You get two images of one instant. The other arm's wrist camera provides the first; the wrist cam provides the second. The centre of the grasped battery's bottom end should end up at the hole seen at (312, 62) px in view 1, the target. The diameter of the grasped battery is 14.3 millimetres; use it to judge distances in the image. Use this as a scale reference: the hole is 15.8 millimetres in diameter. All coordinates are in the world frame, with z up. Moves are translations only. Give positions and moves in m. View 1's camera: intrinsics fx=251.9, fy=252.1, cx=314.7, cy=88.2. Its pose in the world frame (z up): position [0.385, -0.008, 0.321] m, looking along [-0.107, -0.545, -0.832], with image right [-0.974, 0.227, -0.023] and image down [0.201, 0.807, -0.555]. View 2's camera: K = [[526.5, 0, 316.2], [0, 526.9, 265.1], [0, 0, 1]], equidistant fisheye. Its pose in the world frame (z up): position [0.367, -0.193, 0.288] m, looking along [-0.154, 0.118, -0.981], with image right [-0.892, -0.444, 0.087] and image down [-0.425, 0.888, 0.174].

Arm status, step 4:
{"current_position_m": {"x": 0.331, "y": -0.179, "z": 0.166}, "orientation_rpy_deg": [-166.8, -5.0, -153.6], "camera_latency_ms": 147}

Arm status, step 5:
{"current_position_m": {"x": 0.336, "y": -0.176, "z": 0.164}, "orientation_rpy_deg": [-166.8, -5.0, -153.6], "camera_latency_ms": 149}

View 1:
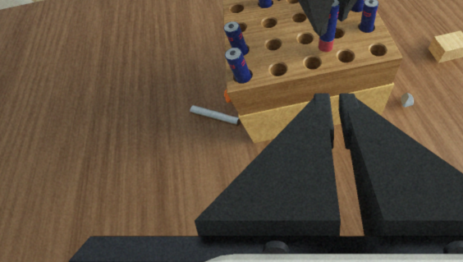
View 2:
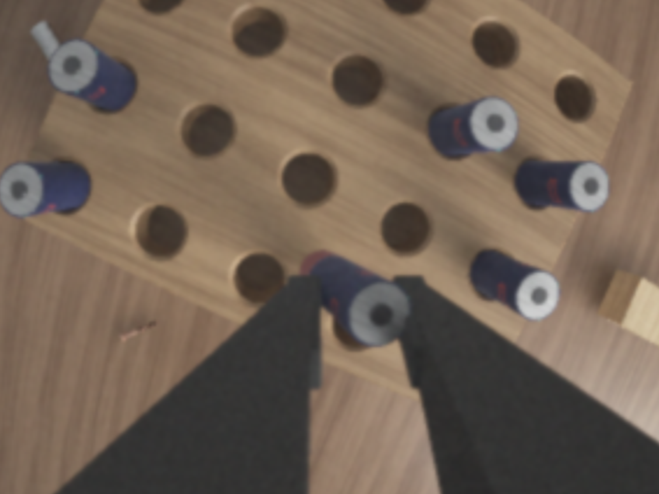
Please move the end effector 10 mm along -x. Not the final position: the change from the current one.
{"x": -0.010, "y": 0.000, "z": 0.000}

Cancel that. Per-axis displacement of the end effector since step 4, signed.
{"x": 0.005, "y": 0.003, "z": -0.002}

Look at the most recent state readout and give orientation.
[-166.8, -5.0, -153.6]
